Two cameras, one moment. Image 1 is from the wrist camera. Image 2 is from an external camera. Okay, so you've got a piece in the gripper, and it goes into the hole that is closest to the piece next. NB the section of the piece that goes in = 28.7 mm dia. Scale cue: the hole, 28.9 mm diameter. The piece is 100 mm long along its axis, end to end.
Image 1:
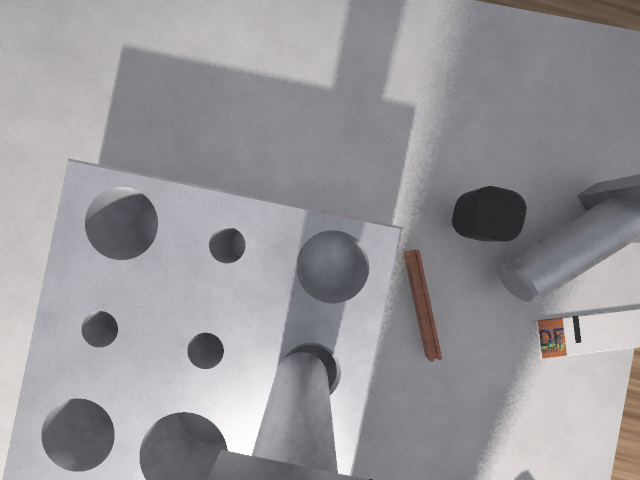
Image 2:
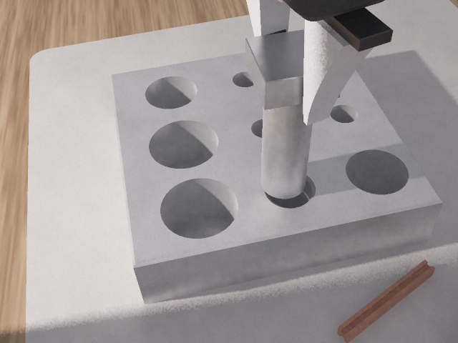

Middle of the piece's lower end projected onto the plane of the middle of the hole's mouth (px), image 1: (301, 376)
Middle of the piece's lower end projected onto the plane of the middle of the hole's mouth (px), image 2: (282, 184)
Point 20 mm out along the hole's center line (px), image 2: (291, 167)
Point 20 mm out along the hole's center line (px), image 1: (310, 393)

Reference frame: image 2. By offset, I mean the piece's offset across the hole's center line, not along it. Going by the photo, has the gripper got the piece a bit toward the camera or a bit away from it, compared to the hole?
A bit away from the camera, 3.3 mm.

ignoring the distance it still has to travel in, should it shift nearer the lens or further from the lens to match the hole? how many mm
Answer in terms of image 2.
nearer the lens, 3.3 mm

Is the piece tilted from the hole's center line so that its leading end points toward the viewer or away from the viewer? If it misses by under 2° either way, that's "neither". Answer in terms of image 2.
neither
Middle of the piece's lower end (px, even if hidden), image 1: (301, 376)
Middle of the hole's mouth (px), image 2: (289, 188)
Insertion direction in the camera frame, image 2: [0.04, 0.68, 0.73]
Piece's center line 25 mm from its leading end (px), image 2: (284, 156)
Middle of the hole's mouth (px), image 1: (311, 372)

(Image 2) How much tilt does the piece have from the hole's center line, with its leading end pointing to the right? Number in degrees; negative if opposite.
-1
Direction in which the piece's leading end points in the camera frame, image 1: [-0.01, 0.02, 1.00]
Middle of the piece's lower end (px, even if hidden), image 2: (282, 184)
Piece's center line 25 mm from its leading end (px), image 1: (299, 404)
